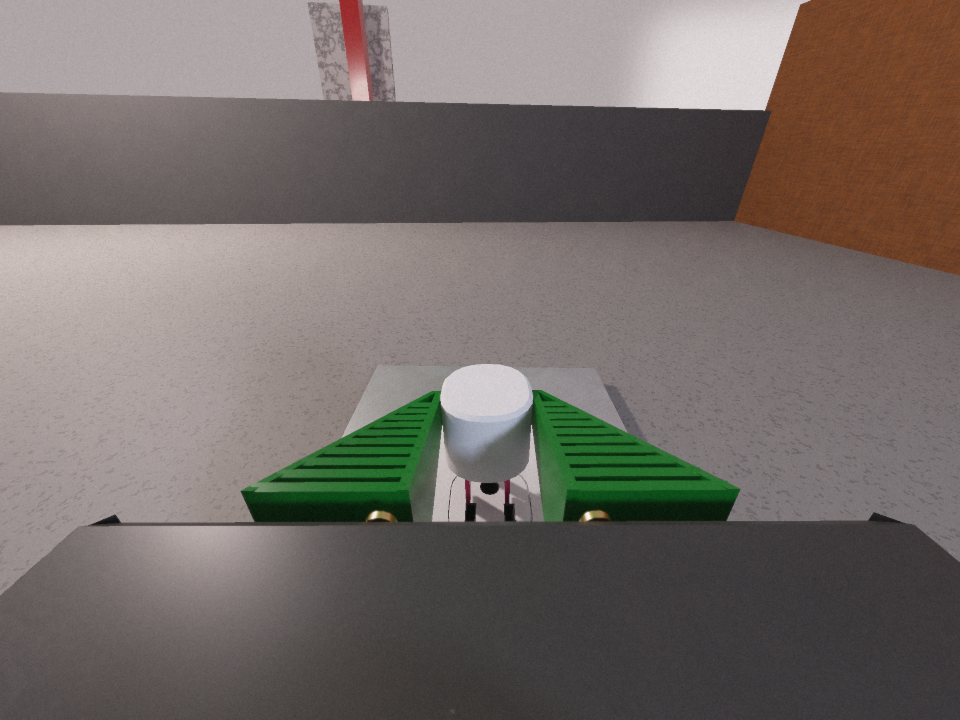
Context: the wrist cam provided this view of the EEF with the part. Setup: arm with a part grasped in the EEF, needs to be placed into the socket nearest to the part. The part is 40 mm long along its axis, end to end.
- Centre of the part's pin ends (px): [487, 485]
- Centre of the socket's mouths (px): [489, 500]
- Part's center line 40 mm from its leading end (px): [486, 387]
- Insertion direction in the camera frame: [-0.01, 0.87, 0.50]
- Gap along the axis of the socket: 1 mm
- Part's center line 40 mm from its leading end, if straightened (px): [490, 390]
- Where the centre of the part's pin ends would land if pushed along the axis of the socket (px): [487, 488]
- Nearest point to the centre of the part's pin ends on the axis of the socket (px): [490, 498]
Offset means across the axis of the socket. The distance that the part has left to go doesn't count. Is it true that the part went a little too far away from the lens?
Yes
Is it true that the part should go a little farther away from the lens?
No
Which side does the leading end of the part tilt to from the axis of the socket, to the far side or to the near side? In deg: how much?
Near side, 2°
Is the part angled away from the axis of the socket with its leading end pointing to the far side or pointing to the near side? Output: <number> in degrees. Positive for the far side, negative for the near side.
-2
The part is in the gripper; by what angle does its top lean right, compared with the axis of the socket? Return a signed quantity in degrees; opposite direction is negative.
-2
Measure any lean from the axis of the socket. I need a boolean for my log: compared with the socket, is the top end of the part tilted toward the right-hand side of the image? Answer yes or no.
no
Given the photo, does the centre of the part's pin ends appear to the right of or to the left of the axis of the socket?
Left
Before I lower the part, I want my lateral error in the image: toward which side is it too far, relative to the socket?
The left.
